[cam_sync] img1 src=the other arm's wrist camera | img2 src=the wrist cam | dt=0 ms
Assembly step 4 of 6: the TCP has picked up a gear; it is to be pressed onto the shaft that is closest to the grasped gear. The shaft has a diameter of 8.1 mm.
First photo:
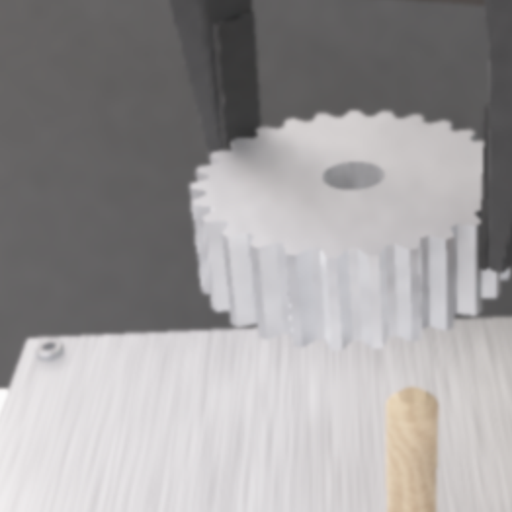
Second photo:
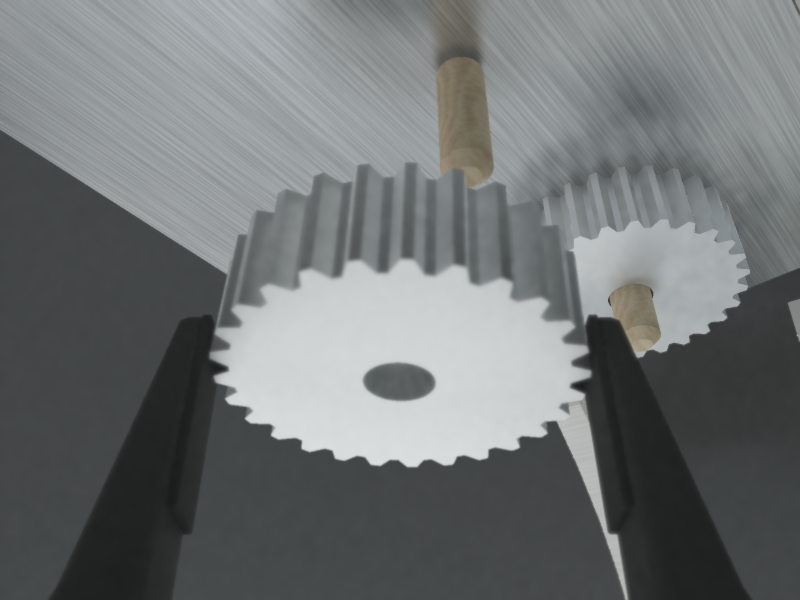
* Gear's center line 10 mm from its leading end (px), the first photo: (354, 201)
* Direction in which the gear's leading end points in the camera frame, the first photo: [-0.01, 0.90, 0.43]
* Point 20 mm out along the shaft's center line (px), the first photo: (413, 287)
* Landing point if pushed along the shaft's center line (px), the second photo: (402, 180)
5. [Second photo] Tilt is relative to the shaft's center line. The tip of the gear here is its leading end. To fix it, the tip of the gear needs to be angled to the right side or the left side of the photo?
It needs to be angled to the left side.
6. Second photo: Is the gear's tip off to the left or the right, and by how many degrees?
The right, 2°
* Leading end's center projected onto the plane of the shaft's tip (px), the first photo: (359, 375)
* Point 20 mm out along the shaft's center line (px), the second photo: (475, 280)
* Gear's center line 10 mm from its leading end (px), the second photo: (400, 353)
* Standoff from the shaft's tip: 21.4 mm
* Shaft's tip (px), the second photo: (467, 176)
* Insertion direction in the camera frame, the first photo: [-0.03, 0.89, 0.45]
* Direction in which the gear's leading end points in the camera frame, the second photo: [0.04, -0.79, 0.62]
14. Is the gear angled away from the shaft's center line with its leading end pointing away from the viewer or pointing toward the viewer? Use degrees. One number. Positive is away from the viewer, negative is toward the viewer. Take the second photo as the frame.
0
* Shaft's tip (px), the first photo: (412, 395)
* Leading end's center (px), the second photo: (403, 291)
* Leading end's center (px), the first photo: (357, 260)
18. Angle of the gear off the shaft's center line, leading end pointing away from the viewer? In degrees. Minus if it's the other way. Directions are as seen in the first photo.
-1
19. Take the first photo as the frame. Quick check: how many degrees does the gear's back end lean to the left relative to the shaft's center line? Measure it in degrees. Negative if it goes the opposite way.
+2
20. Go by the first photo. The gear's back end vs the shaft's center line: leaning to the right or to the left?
Left
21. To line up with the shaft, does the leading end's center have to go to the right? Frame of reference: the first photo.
Yes
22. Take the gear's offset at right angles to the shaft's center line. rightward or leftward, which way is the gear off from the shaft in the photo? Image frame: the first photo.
leftward
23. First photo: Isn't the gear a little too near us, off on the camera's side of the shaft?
No
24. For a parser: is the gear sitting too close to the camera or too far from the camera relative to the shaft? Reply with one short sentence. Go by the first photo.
It is too far from the camera.
